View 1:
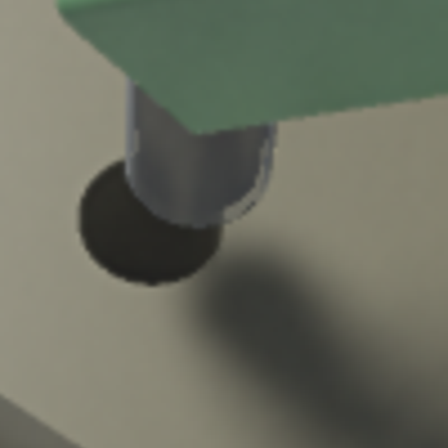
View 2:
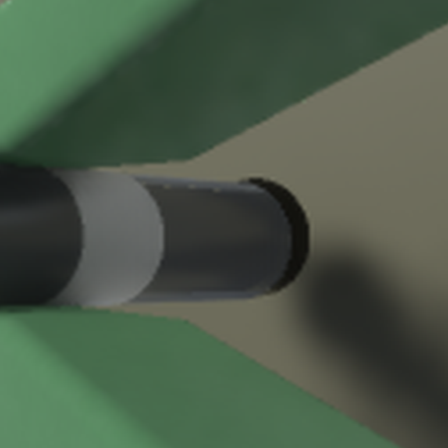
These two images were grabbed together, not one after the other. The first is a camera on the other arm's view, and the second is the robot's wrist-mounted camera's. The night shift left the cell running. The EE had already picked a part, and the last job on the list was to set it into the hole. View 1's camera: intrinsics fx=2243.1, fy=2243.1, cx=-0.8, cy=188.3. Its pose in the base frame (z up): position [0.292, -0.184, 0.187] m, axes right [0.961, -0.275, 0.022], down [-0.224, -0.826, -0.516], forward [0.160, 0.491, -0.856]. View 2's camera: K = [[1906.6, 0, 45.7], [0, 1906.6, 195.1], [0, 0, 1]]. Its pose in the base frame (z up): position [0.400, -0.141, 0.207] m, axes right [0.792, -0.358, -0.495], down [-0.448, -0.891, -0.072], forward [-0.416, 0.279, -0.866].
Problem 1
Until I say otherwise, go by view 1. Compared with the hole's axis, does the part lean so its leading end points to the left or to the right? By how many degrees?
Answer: right, 1°
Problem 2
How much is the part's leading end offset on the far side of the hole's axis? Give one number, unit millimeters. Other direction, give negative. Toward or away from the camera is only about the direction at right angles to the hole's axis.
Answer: 0
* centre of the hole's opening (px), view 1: (150, 218)
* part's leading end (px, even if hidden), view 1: (198, 169)
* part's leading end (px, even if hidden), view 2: (242, 241)
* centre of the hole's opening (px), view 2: (255, 237)
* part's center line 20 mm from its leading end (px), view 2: (138, 239)
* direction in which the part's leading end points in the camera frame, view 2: [0.55, 0.03, 0.84]
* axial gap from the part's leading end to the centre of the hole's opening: 10 mm
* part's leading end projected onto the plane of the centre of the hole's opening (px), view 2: (286, 238)
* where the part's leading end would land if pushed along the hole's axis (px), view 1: (192, 226)
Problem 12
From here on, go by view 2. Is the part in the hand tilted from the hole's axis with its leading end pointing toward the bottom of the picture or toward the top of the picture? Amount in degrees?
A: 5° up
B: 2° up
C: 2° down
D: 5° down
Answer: C
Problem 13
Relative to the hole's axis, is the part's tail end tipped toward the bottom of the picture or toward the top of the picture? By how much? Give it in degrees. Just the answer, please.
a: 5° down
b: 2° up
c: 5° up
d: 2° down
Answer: b
